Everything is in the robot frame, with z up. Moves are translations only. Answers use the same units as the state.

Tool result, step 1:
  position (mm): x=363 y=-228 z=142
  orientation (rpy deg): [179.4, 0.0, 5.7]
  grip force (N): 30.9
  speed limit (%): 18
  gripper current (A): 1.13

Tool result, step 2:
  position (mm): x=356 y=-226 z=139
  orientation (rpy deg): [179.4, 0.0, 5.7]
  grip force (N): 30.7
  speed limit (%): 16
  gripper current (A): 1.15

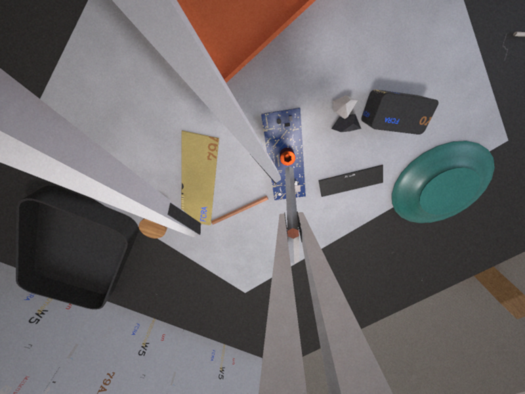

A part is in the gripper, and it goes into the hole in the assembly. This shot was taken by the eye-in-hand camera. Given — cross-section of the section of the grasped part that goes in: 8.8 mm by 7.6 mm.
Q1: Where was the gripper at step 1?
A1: x=363 y=-228 z=142
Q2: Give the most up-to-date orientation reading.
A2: [179.4, 0.0, 5.7]
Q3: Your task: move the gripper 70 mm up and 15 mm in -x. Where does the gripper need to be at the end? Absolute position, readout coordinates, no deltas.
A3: x=341 y=-226 z=209
